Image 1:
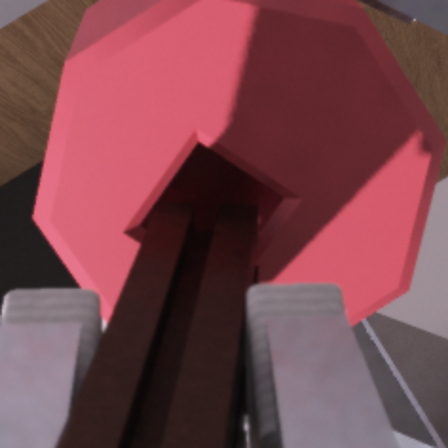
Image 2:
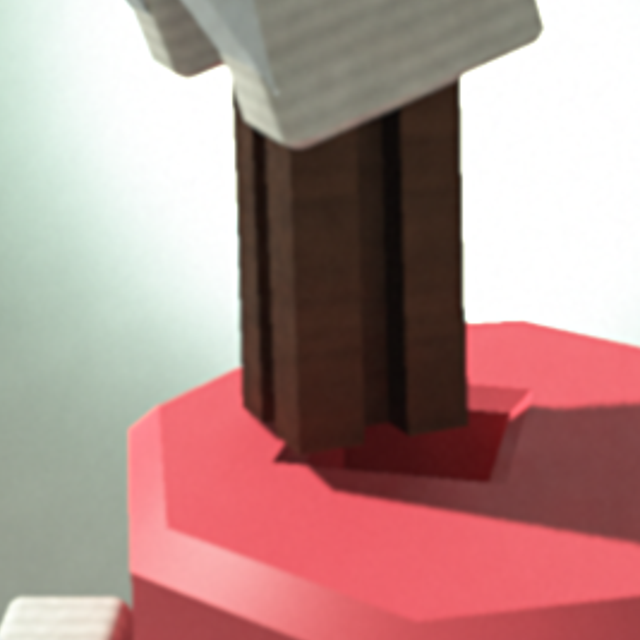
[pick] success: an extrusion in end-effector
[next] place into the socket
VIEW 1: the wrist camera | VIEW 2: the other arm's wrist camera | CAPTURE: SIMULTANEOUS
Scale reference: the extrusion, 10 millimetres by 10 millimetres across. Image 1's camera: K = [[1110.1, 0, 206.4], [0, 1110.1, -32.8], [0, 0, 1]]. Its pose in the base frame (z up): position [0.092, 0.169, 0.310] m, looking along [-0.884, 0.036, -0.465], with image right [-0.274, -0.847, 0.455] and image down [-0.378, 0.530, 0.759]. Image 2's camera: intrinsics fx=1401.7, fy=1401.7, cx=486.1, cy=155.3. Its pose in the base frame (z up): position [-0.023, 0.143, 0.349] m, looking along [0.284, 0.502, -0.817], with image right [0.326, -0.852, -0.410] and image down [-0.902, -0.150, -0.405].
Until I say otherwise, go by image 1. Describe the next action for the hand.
Swing the extrusion's rear end 7° right, pivoting on its leading end. Roll it 35° clockwise, as seen from its rear end. Shift the extrusion 0.8 mm right and 3.4 mm closer to the camera. Then push it straight in.
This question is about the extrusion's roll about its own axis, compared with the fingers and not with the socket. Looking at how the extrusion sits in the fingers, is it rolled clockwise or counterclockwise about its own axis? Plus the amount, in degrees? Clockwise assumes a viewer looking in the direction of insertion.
0°
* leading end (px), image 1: [208, 252]
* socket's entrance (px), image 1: [212, 215]
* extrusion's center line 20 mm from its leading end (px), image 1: [186, 342]
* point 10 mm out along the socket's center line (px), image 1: [217, 254]
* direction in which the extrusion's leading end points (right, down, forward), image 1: [0.09, -0.11, 0.99]
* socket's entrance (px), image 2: [410, 423]
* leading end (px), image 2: [352, 416]
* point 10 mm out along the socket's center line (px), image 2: [413, 261]
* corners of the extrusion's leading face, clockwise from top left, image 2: [241, 407], [397, 383], [468, 426], [299, 455]
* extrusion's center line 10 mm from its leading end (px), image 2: [347, 245]
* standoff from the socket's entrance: 0.9 mm
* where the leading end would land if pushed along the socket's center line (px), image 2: [352, 430]
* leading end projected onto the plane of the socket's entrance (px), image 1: [208, 248]
